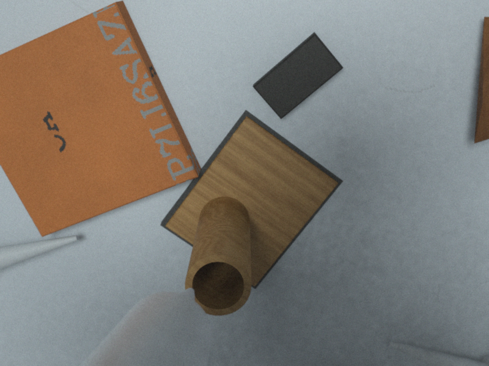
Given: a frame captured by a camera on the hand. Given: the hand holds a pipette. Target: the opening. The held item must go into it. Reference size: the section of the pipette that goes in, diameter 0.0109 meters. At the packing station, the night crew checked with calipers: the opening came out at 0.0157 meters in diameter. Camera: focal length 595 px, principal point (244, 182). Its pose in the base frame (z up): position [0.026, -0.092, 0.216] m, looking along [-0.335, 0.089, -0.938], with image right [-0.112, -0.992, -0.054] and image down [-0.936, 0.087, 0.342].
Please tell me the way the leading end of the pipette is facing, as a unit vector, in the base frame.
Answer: [-0.32, 0.08, -0.94]

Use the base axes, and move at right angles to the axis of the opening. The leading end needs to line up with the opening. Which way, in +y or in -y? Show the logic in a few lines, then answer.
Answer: Move right ≈ 7.5 mm, along [-0.26, -0.97, -0.04]
Move away from the camera ≈ 7.1 mm, along [-0.96, 0.25, 0.08]
y: 7.5 × -0.97 + 7.1 × 0.25 = -5.5 mm
So: -y

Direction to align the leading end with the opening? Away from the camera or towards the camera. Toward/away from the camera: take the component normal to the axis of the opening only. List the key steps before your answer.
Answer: Leading end at (190, 292), opening at (218, 285)
Gap along the axis ≈ 20.6 mm
Pushed straight in, it lands at (196, 260)
Its miss has a component of 21.8 px towards the camera
Scale that way ≈ 3.07 px/mm
Offset = 21.8 / 3.07 = 7.1 mm
So: away

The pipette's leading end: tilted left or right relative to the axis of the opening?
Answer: right

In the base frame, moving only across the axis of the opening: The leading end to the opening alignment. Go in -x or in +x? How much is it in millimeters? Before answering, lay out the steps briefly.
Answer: Move right ≈ 7.5 mm, along [-0.26, -0.97, -0.04]
Move away from the camera ≈ 7.1 mm, along [-0.96, 0.25, 0.08]
x: 7.5 × -0.26 + 7.1 × -0.96 = -8.8 mm
So: -x, 8.8 mm

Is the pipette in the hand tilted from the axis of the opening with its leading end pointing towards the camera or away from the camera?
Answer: away

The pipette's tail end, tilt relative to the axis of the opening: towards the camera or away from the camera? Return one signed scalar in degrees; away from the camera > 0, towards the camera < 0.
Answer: -15
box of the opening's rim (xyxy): [192, 261, 244, 309]
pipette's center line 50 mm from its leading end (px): (162, 346)
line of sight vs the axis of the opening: 26°
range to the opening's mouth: 18.2 cm
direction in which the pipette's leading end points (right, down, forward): [0.01, -0.01, 1.00]
